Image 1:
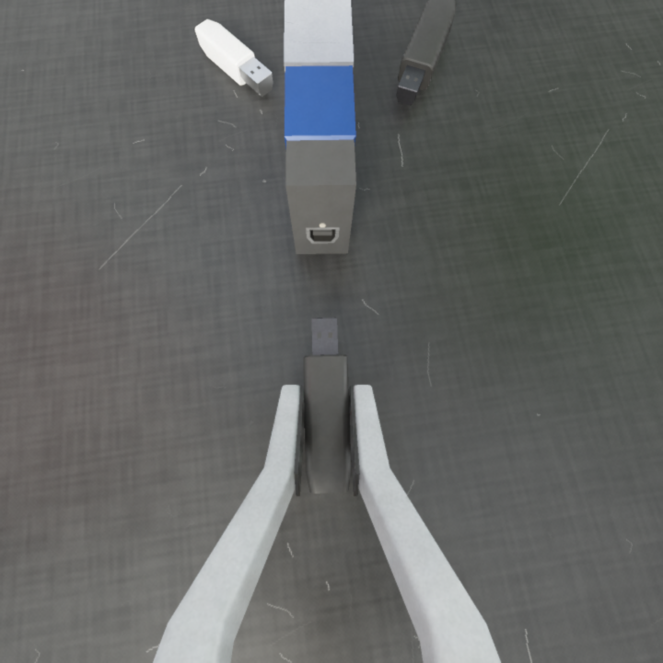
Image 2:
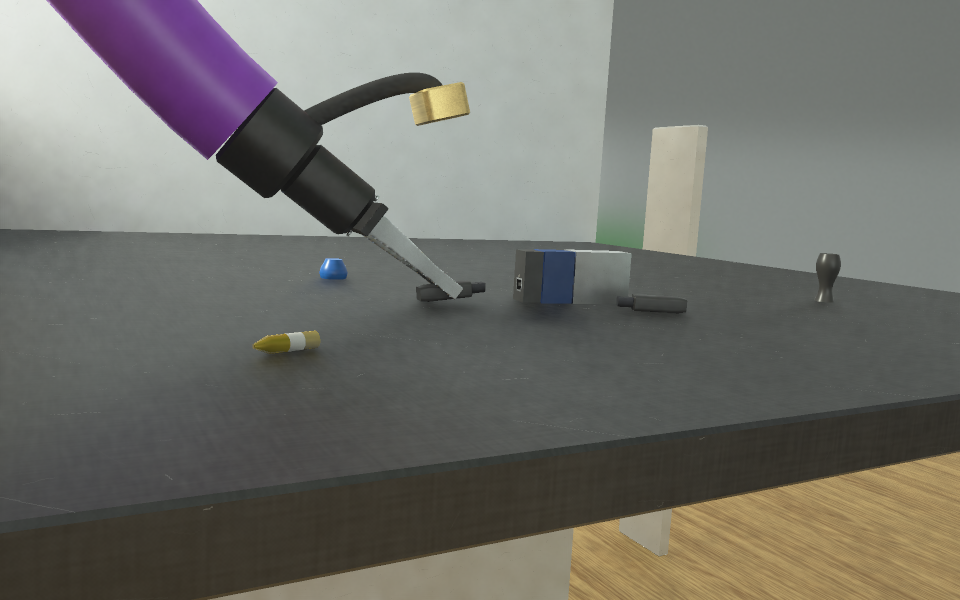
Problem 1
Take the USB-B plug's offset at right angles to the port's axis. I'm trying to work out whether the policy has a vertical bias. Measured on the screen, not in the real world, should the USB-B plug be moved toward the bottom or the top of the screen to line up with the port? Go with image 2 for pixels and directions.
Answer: Top
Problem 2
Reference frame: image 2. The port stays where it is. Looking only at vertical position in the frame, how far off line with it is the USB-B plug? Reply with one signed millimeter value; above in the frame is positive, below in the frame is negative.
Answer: -2.2 mm
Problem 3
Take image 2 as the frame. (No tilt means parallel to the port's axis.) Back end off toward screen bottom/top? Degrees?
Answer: Toward screen bottom, 6°
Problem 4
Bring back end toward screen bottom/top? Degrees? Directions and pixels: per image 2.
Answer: Toward screen top, 6°
